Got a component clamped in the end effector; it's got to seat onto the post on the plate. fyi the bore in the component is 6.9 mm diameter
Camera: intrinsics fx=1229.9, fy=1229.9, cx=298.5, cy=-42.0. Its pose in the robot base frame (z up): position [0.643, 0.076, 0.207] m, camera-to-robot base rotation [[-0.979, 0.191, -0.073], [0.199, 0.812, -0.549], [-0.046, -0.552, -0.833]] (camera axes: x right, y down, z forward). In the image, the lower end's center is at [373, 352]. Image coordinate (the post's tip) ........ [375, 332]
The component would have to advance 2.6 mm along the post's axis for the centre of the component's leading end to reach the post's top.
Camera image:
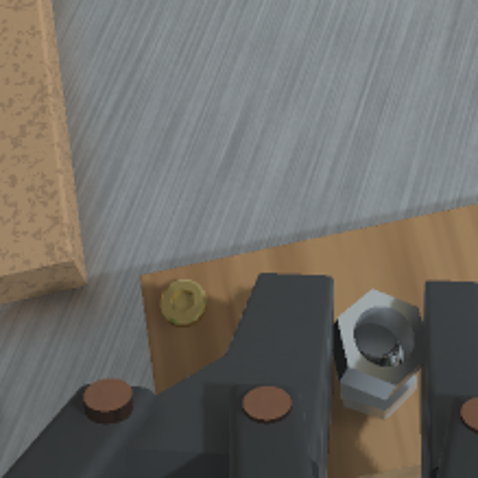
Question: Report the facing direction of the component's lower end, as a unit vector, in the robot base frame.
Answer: [0.24, 0.03, -0.97]
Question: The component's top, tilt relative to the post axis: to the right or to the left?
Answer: Right
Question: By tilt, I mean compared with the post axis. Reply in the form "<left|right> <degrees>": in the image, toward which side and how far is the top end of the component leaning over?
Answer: right 13
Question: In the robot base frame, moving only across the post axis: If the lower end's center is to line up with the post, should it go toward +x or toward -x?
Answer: -x
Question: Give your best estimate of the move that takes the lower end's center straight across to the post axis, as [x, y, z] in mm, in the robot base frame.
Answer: [-1.0, -2.9, 0.0]
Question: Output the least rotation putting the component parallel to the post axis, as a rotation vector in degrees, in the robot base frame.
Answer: [-2, 14, 0]
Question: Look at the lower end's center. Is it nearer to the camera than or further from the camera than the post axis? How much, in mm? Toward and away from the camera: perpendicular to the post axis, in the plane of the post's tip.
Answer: 3.1 mm nearer
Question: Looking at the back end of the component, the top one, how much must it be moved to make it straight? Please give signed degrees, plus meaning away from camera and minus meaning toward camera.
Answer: -5°
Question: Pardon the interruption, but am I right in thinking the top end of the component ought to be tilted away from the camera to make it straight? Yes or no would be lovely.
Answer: No
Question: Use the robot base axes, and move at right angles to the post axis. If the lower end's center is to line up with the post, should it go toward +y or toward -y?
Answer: -y
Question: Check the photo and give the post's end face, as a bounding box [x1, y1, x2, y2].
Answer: [351, 308, 400, 357]
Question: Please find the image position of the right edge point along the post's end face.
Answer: [400, 333]
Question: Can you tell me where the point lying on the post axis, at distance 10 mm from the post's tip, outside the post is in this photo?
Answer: [376, 305]
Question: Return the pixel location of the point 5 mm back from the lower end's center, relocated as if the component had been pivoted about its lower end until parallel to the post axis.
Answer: [373, 339]
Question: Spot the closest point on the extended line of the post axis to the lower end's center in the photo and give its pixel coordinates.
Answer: [376, 325]
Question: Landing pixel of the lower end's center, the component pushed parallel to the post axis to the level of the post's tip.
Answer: [373, 359]
